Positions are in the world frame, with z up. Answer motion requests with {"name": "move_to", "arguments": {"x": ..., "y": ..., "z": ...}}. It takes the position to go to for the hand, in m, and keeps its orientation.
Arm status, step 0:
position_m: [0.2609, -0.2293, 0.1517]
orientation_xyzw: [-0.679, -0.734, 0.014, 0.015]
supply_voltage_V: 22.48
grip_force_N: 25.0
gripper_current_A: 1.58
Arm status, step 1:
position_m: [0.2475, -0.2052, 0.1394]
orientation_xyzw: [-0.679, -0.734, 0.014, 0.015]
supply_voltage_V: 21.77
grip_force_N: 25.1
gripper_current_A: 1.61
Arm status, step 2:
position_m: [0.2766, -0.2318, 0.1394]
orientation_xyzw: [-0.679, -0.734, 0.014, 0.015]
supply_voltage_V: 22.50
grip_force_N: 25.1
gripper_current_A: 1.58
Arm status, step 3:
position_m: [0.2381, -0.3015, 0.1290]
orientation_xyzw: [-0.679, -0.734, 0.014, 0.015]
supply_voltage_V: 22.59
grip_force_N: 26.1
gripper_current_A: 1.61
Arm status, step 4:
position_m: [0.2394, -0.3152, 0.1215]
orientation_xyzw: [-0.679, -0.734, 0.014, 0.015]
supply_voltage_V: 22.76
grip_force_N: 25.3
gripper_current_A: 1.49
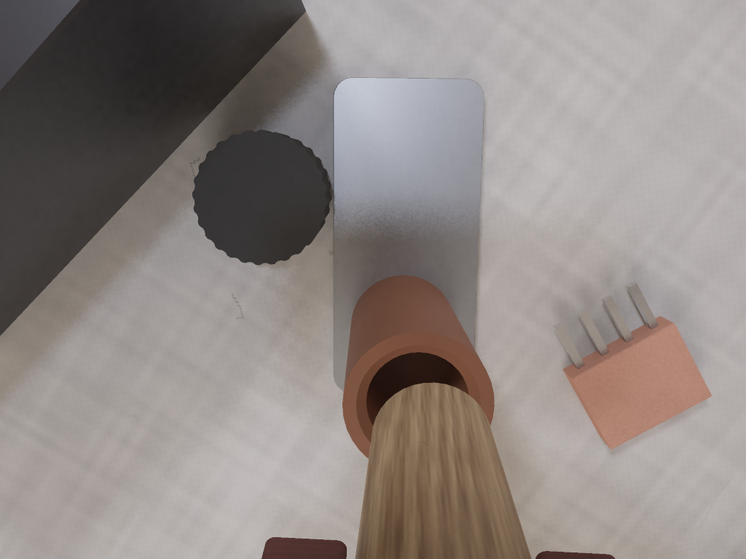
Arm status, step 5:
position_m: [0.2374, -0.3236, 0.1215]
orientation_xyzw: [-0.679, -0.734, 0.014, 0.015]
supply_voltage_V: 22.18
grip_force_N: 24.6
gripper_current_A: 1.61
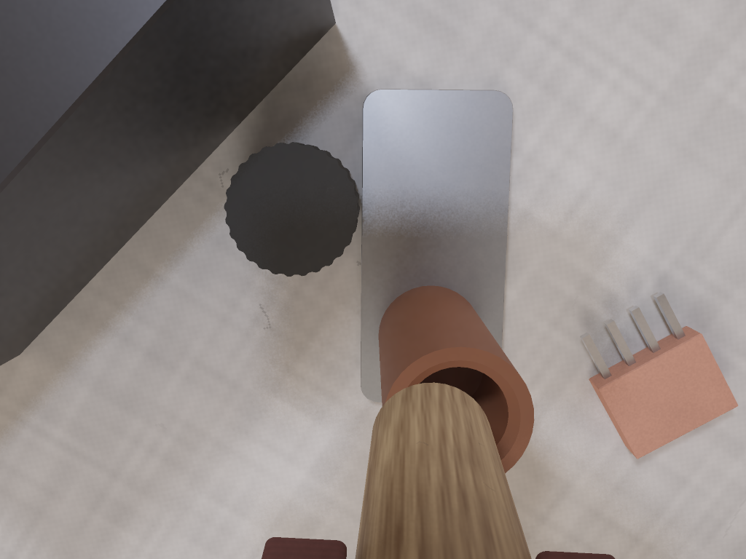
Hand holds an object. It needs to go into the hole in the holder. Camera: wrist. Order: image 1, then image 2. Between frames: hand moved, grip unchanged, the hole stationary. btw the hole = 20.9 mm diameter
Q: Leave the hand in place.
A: {"name": "move_to", "arguments": {"x": 0.2374, "y": -0.3236, "z": 0.1215}}

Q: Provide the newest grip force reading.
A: 24.6 N

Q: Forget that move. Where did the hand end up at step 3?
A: [0.2381, -0.3015, 0.1290]
